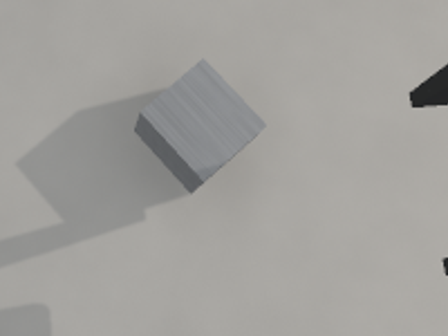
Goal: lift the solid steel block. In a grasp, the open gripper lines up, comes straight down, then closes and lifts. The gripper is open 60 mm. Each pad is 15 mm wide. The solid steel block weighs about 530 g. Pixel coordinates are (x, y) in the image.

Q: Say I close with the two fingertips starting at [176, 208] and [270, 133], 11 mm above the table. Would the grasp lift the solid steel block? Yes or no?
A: Yes
